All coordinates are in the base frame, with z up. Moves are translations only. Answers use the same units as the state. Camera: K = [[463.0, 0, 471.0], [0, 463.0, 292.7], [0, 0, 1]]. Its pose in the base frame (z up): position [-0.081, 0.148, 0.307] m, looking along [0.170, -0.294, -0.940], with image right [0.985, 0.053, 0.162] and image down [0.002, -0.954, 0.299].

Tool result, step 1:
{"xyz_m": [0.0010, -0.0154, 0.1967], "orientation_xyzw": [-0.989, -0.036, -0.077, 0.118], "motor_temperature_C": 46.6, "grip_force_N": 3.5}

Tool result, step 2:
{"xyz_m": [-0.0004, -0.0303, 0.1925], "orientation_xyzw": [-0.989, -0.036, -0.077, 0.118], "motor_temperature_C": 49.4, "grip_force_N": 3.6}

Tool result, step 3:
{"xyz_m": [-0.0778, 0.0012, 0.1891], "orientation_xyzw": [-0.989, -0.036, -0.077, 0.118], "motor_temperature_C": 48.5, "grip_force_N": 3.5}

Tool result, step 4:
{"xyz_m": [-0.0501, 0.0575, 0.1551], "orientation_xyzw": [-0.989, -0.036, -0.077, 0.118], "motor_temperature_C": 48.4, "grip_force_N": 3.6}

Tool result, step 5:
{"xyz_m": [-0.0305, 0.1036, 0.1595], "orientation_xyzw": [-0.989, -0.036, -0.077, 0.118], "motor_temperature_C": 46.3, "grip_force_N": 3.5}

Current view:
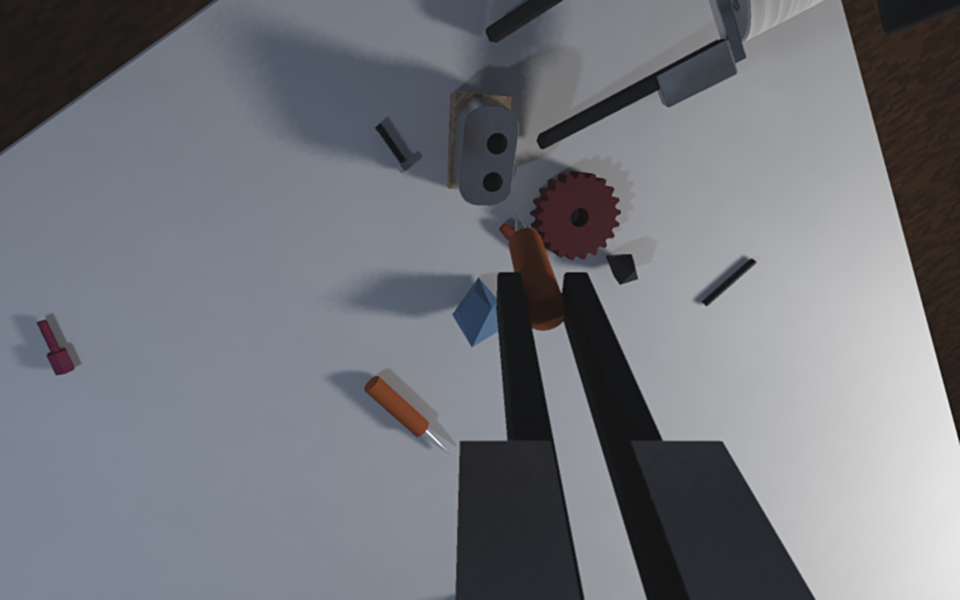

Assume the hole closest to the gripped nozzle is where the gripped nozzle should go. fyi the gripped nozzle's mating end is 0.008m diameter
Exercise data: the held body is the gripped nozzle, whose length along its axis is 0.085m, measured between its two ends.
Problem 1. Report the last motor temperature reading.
46.3 C

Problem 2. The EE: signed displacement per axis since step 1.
[-0.0315, 0.1190, -0.0372]

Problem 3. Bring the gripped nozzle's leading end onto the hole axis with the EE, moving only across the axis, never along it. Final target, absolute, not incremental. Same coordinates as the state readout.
[-0.0345, 0.1058, 0.1600]
